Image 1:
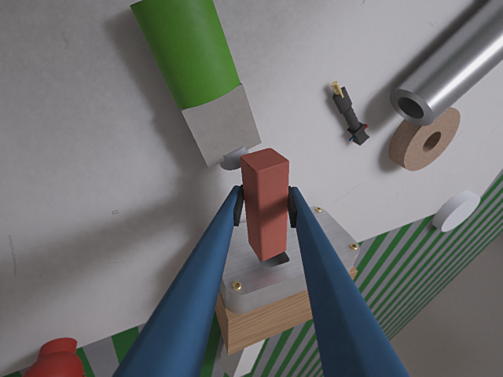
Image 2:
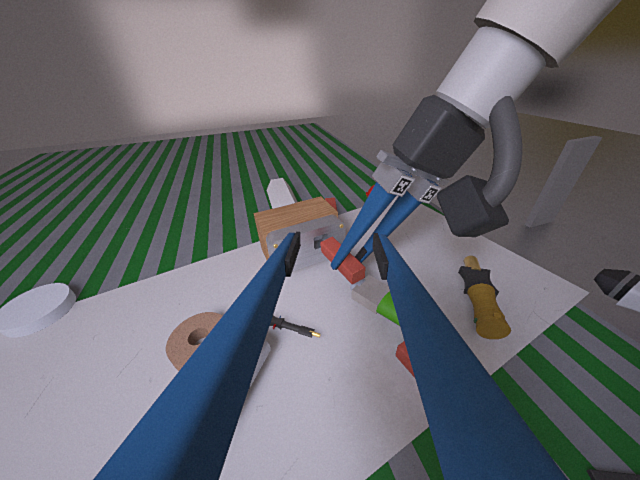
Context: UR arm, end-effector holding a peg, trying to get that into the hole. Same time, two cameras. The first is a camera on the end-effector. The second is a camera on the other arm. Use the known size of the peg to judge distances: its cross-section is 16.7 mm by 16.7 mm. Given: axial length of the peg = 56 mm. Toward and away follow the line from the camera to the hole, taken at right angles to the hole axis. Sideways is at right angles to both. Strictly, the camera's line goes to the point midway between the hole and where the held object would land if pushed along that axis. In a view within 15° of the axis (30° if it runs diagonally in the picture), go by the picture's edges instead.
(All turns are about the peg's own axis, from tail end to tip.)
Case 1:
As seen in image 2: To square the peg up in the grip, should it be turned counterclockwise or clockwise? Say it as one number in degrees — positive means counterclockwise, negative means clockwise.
-30
